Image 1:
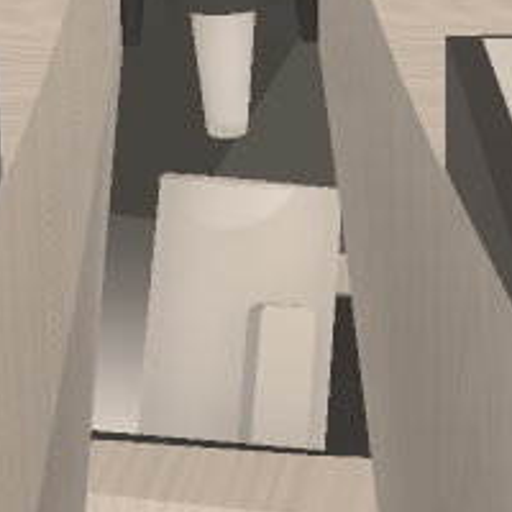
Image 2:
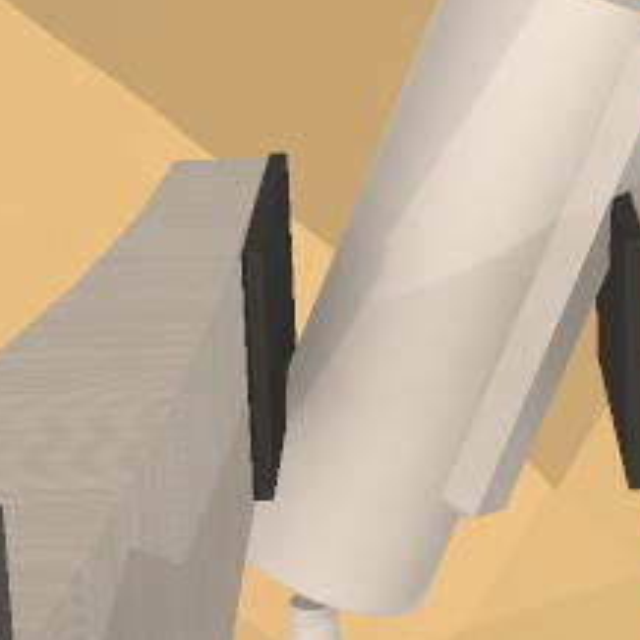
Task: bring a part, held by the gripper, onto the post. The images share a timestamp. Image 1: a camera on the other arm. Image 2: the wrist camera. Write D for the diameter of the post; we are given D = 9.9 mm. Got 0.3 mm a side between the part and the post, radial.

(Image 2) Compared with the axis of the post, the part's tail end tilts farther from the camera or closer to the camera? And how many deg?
0°

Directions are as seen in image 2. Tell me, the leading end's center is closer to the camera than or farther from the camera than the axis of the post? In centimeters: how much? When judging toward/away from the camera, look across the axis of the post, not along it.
0.20 cm closer
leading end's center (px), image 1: [251, 181]
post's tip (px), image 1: [227, 130]
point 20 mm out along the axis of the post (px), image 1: [235, 378]
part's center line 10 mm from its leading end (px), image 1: [240, 322]
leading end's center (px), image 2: [324, 562]
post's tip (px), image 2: [312, 600]
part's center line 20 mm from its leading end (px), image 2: [443, 276]
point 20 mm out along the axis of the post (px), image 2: [299, 301]
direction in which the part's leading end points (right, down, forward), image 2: [-0.38, 0.91, 0.16]
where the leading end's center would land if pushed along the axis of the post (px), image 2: [326, 613]
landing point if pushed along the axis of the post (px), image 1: [250, 136]
